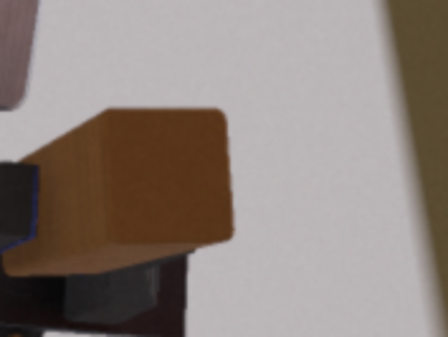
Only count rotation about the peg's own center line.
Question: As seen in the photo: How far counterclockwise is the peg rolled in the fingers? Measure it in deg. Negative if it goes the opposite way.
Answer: 7

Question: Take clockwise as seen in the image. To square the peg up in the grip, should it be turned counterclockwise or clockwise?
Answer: clockwise

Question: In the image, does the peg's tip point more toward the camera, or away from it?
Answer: toward
